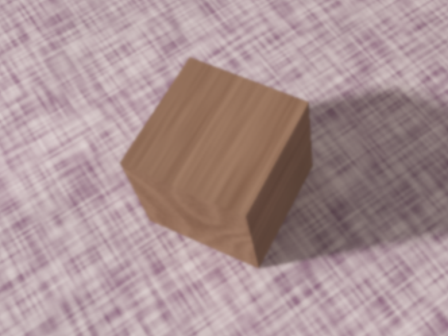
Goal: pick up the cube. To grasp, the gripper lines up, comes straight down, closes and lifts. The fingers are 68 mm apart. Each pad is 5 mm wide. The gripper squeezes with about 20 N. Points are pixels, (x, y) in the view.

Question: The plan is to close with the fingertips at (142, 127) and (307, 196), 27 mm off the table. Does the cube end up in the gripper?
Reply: Yes
